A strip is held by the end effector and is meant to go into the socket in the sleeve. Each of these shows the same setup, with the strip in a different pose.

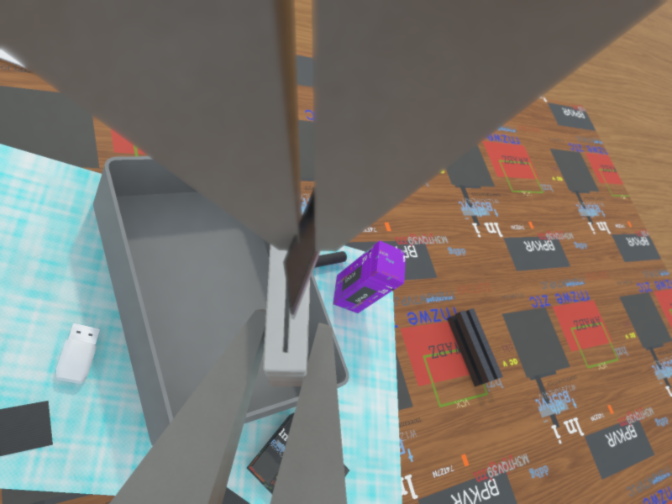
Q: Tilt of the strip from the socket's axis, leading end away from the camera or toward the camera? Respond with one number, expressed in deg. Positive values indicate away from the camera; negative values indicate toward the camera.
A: +1
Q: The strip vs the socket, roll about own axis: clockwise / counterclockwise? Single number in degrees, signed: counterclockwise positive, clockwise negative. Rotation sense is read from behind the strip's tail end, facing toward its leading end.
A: -19
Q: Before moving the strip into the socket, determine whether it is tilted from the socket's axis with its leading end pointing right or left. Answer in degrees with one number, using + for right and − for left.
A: 0
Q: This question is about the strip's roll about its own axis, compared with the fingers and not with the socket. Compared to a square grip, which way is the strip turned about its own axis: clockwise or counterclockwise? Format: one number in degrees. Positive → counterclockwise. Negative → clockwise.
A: -19
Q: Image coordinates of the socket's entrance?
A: (287, 302)
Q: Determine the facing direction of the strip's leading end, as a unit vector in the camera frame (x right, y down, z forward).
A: [-0.03, 0.38, 0.92]
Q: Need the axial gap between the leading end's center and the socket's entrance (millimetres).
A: 16.9

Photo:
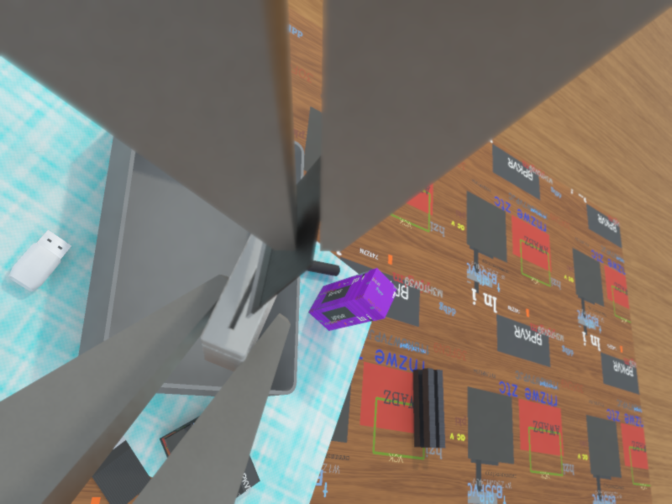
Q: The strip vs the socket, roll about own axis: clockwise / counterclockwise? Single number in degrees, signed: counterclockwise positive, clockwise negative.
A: +11
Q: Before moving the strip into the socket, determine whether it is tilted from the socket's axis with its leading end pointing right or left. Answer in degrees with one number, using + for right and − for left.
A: -16
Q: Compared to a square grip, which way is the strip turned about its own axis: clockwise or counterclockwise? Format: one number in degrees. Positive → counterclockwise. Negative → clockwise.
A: -8
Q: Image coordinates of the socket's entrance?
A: (254, 277)
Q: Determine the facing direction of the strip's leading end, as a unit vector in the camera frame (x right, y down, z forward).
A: [-0.44, 0.35, 0.83]
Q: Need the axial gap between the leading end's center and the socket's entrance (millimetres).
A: 2.8

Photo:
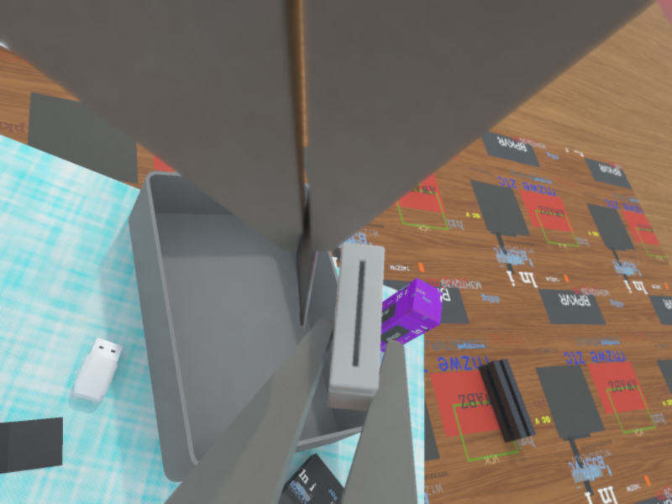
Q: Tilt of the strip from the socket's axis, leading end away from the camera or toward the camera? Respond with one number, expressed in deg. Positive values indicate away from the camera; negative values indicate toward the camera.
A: -1
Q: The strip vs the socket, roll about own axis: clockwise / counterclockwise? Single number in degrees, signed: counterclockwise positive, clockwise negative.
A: -3
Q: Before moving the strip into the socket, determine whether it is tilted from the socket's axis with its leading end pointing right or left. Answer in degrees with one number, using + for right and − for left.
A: +1
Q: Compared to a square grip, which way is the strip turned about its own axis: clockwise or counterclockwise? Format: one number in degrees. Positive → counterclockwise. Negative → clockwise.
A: -8
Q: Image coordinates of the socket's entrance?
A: (358, 310)
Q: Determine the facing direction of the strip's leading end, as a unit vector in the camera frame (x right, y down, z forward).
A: [-0.03, 0.49, 0.87]
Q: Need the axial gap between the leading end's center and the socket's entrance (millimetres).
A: 2.1

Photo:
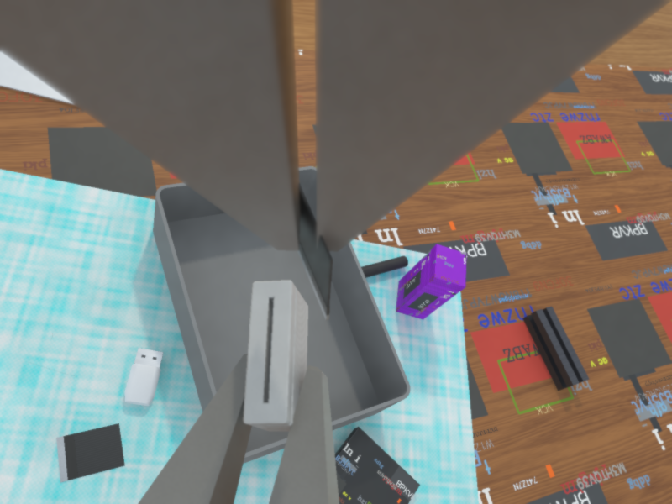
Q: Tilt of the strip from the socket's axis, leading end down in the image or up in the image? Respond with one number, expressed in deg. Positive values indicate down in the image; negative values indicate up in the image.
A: +1
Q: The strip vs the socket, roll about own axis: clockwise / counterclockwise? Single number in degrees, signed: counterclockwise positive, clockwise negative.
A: +22
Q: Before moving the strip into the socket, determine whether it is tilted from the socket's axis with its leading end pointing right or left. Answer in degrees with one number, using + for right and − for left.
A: -11
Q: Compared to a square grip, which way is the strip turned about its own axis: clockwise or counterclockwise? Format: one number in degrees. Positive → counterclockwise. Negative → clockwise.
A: +22
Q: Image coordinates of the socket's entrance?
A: (268, 348)
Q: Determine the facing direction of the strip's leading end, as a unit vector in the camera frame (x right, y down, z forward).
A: [-0.03, 0.40, 0.92]
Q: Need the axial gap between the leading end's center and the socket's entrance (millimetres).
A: 12.8

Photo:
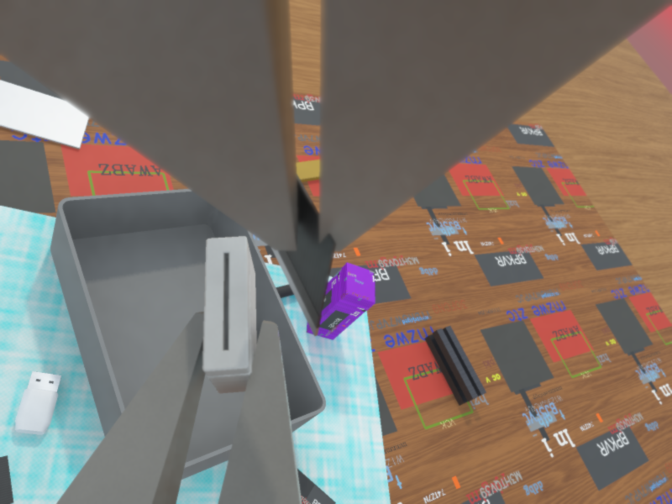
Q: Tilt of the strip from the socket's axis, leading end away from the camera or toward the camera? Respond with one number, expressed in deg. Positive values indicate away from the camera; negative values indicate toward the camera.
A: -5
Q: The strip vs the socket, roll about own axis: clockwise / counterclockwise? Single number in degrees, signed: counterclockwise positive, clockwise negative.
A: +20
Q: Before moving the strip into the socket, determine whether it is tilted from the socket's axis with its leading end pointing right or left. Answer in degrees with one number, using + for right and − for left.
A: -7
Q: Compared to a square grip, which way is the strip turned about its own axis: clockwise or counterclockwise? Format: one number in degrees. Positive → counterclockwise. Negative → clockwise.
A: +26
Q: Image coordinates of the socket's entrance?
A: (225, 298)
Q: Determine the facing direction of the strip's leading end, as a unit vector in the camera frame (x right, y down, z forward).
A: [-0.12, 0.56, 0.82]
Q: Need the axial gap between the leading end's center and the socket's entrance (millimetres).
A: 10.8

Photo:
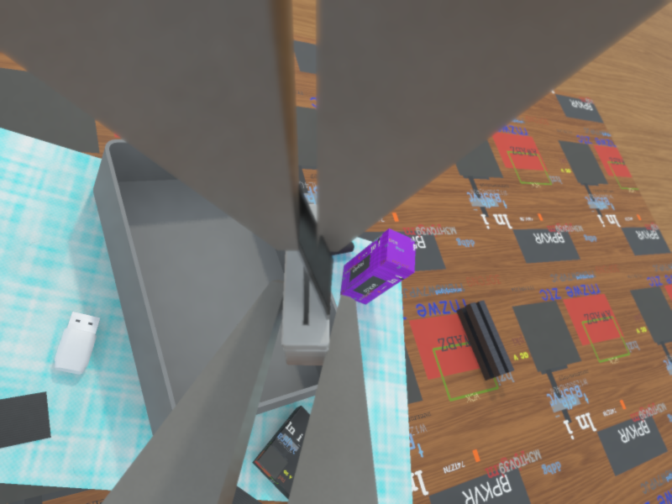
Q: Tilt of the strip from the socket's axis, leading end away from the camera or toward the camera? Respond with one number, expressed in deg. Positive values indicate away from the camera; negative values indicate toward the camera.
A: 0
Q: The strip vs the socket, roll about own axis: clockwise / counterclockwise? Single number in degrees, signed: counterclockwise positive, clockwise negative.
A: +23
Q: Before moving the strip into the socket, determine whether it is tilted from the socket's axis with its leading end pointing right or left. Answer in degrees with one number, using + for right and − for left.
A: 0
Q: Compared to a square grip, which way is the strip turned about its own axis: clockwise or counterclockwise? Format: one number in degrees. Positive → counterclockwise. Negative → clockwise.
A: +23
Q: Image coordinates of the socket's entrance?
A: (307, 270)
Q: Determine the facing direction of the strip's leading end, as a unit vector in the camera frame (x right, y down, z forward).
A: [-0.03, 0.40, 0.92]
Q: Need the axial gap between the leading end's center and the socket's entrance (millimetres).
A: 0.1
